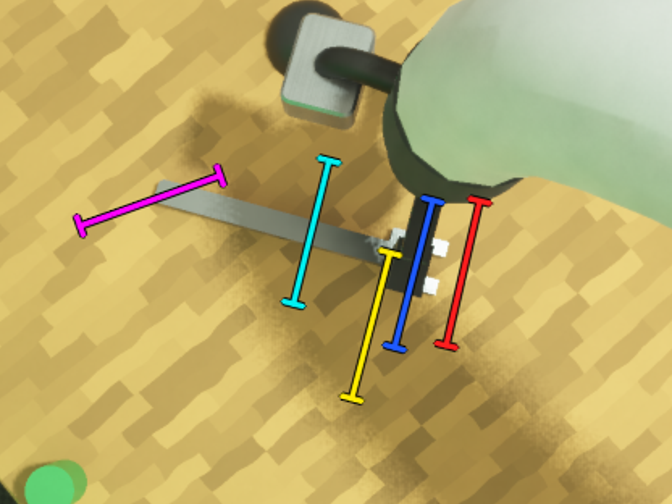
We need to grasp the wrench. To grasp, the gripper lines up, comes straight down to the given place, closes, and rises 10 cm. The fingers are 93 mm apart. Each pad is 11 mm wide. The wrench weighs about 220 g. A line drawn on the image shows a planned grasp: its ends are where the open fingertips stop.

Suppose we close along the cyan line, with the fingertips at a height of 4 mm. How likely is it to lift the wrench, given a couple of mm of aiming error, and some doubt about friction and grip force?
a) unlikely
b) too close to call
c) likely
c
